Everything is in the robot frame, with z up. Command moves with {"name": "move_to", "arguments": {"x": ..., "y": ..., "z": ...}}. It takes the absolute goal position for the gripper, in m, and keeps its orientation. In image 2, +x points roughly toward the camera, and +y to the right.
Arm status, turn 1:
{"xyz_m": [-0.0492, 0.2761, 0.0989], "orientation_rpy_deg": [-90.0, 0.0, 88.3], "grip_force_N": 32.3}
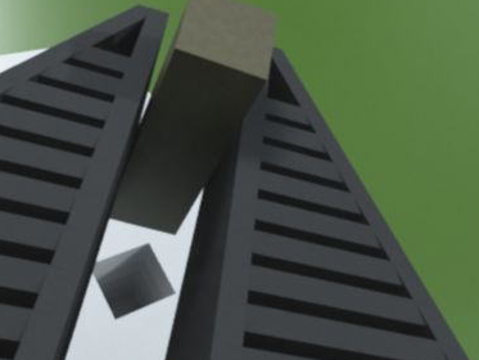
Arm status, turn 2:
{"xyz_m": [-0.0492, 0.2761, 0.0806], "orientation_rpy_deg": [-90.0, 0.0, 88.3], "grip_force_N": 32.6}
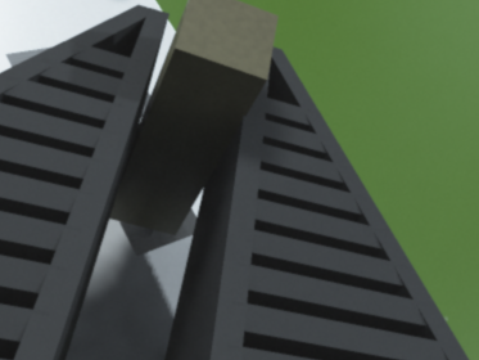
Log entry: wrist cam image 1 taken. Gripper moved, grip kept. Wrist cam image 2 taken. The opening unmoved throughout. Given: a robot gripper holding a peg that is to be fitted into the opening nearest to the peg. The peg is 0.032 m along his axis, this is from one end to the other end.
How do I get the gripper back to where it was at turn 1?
{"name": "move_to", "arguments": {"x": -0.0492, "y": 0.2761, "z": 0.0989}}
